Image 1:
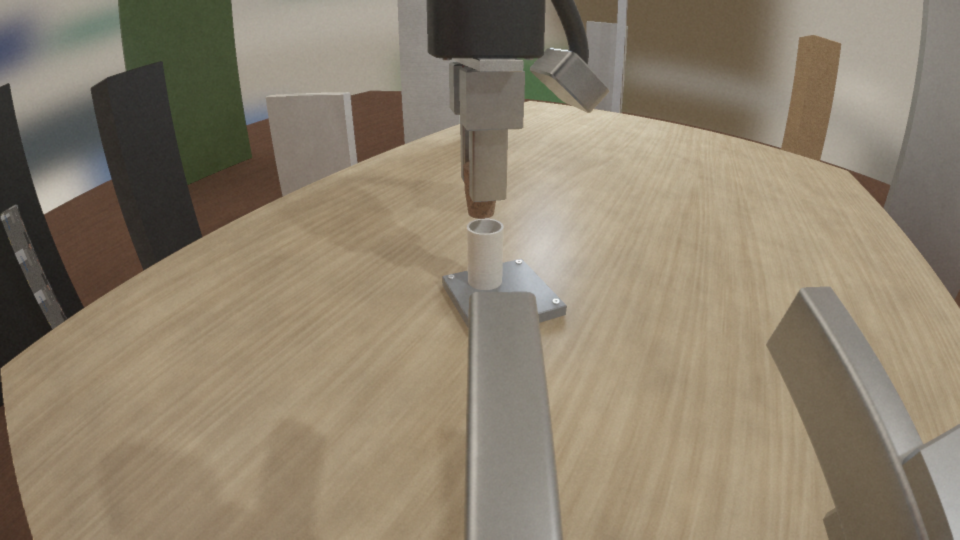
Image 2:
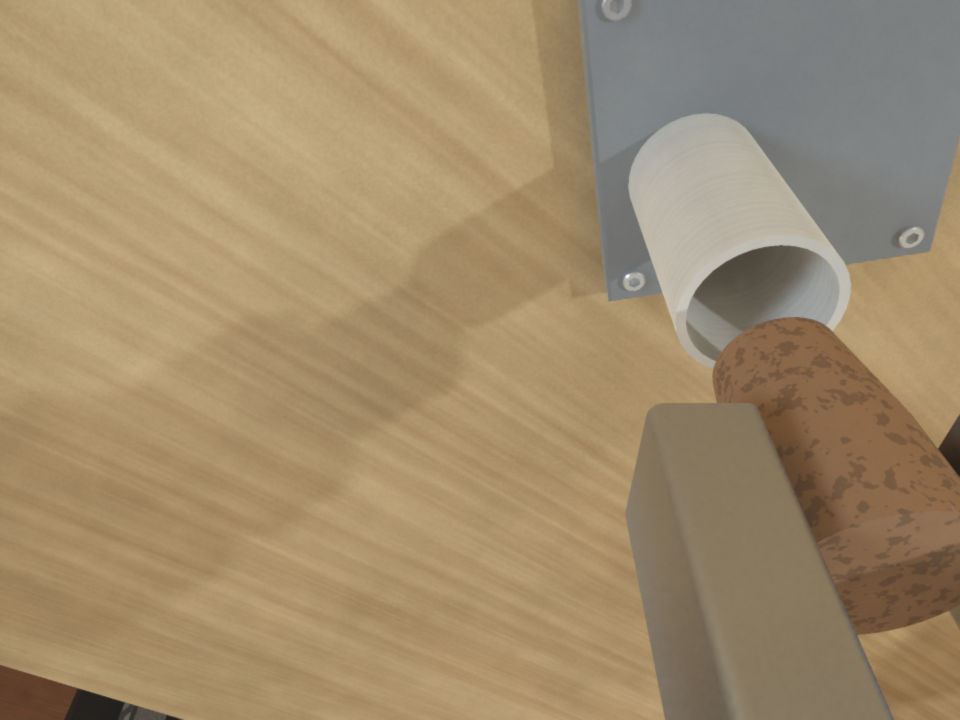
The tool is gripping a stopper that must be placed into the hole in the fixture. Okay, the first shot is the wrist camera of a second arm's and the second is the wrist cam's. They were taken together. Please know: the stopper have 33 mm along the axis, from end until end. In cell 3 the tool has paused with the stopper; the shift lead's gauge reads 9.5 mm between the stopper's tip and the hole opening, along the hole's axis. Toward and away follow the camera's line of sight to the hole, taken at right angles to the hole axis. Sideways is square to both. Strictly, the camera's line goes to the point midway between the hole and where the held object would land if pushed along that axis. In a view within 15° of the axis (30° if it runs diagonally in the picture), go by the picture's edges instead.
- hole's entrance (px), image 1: [485, 226]
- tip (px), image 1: [481, 213]
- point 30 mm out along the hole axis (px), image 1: [485, 183]
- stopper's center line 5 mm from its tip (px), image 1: [481, 206]
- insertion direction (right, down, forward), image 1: [0.01, 0.85, 0.53]
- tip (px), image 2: [775, 366]
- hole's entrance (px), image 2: [761, 309]
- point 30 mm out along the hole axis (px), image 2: [843, 469]
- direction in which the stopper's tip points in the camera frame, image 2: [-0.02, -0.65, 0.76]
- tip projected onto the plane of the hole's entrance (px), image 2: [754, 323]
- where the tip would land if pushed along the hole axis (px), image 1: [481, 226]

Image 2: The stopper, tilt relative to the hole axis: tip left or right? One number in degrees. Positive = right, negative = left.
-1.0

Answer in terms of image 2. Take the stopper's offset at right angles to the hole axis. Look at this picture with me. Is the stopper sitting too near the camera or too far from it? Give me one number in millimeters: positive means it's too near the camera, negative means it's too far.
-1.9 mm

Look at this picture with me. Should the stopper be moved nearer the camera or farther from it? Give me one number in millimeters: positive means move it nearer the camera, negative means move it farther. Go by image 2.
+1.9 mm
